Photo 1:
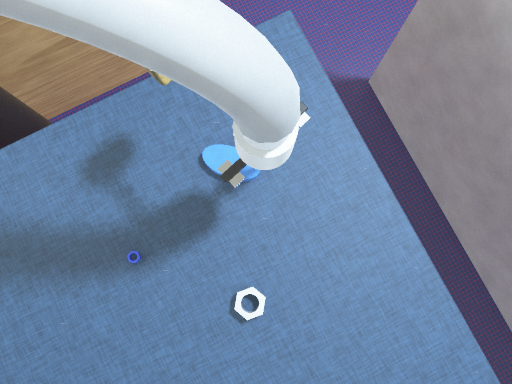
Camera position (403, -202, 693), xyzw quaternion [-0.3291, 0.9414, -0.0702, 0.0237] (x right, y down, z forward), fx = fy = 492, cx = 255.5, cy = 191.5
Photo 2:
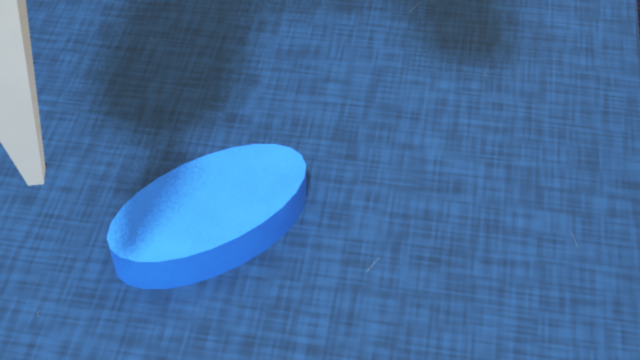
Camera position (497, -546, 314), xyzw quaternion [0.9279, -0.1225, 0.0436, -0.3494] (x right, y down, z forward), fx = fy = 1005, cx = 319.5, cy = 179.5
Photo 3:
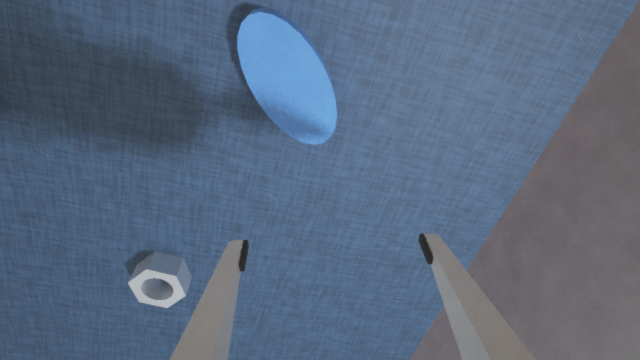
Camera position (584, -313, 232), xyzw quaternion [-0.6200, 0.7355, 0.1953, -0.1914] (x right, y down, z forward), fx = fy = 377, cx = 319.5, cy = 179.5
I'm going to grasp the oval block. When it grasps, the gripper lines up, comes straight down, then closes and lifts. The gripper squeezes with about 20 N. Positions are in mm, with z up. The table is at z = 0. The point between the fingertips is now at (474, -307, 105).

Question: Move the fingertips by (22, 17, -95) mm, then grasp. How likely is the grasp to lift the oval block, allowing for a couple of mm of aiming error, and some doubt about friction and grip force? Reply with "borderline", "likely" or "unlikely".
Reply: borderline
